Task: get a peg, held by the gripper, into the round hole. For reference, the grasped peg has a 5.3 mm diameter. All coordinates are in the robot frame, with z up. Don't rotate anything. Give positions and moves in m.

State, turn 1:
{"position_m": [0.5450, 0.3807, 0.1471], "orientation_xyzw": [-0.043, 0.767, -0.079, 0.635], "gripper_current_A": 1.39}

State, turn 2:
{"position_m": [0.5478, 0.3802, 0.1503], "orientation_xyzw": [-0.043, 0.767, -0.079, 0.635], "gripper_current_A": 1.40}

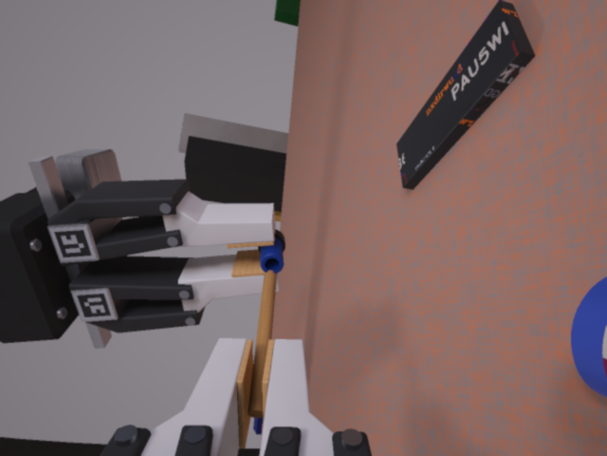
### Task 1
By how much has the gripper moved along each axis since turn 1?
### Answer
[0.0028, -0.0005, 0.0032]
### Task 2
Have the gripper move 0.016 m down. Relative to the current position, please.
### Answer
[0.0000, 0.0000, -0.0160]
